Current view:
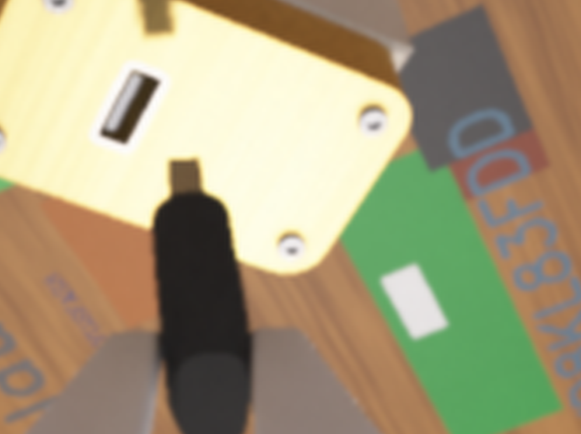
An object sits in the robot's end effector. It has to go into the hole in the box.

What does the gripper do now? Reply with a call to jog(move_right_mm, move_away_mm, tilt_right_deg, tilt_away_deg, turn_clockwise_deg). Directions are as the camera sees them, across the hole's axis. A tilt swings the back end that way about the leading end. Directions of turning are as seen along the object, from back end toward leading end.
jog(-6.7, 0.5, -1, 2, 28)
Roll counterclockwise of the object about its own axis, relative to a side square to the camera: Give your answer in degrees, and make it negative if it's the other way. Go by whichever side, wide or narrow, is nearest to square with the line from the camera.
-3.6
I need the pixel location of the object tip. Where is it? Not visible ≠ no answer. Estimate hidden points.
[185, 195]
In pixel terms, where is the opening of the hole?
[129, 107]
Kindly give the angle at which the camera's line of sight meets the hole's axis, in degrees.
33.2°
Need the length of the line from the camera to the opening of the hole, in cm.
21.5 cm
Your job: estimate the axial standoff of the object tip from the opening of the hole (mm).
22.0 mm
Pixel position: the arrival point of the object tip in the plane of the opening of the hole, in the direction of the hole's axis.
[176, 101]
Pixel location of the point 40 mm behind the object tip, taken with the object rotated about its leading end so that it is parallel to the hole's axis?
[205, 413]
